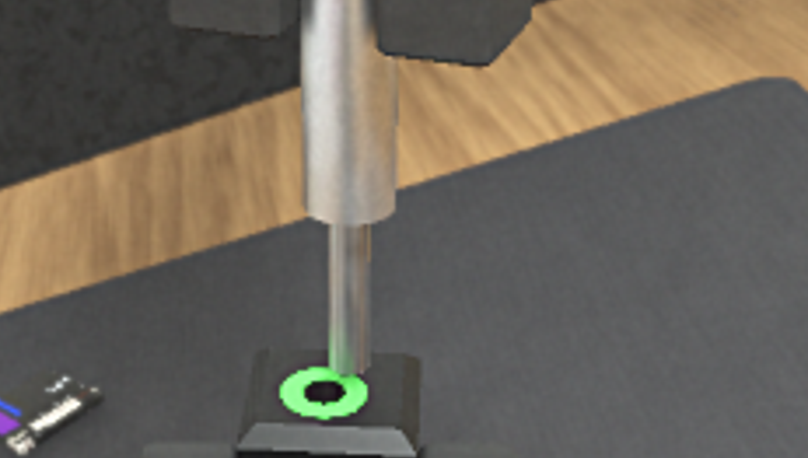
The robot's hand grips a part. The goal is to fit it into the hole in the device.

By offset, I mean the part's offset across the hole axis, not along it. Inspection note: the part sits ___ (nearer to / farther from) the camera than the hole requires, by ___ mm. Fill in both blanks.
Farther from, 2 mm
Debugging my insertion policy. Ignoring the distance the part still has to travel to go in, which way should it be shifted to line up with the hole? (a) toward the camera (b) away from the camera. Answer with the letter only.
a
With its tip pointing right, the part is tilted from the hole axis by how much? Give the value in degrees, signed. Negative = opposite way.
1
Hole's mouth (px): [323, 392]
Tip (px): [348, 370]
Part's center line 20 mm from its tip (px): [349, 185]
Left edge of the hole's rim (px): [301, 392]
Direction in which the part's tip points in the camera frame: [0.01, 0.78, 0.62]
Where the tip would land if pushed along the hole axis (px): [348, 382]
